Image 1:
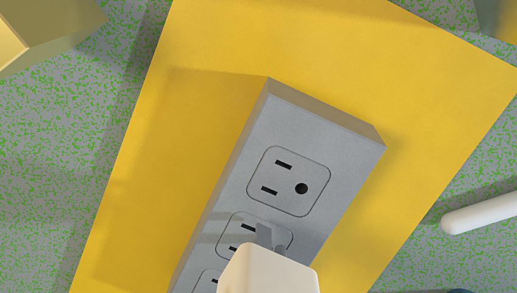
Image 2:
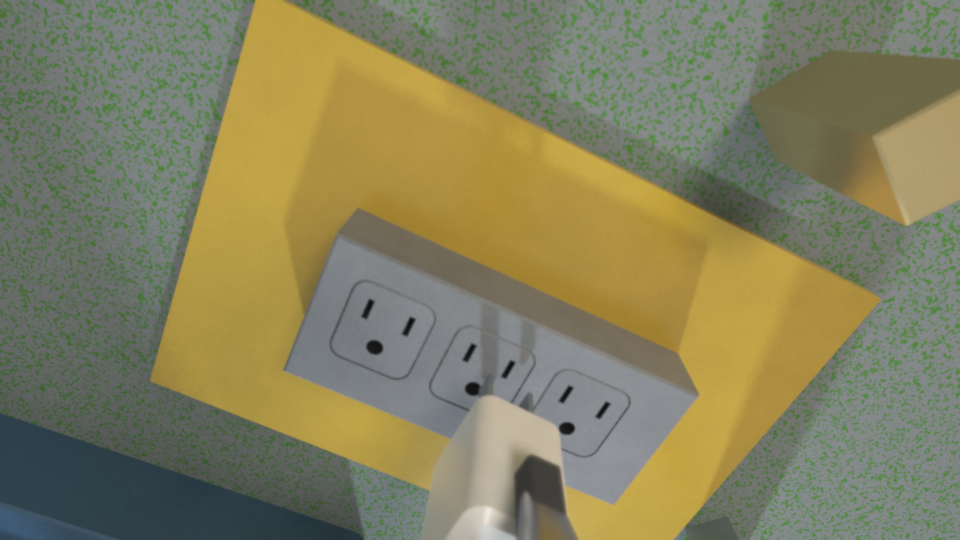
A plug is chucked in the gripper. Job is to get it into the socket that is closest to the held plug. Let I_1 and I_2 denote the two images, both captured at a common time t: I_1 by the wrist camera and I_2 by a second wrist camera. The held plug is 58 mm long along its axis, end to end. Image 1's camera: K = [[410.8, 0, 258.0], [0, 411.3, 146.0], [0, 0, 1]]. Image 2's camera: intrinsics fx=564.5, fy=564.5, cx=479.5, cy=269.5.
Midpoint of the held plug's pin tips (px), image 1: [267, 242]
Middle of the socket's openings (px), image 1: [253, 243]
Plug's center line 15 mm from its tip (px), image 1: [267, 268]
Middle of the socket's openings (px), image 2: [481, 374]
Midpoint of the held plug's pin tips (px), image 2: [497, 403]
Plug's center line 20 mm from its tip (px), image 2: [495, 450]
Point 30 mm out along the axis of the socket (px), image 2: [476, 442]
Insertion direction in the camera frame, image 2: [0.05, -0.40, 0.92]
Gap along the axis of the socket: 6 mm
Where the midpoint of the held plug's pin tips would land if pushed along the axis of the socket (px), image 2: [497, 391]
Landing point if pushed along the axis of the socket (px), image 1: [267, 233]
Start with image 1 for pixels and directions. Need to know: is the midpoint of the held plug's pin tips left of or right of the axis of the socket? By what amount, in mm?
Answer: Right, 6 mm
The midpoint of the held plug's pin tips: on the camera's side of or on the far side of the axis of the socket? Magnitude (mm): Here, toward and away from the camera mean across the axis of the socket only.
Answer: Camera's side, 5 mm
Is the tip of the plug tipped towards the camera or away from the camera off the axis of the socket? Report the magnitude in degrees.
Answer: Towards, 0.7 deg
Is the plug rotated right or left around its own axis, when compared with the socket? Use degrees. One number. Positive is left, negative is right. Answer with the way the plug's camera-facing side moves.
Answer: -2.6
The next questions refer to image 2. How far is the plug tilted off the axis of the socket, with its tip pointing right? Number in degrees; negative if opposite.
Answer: 0.7
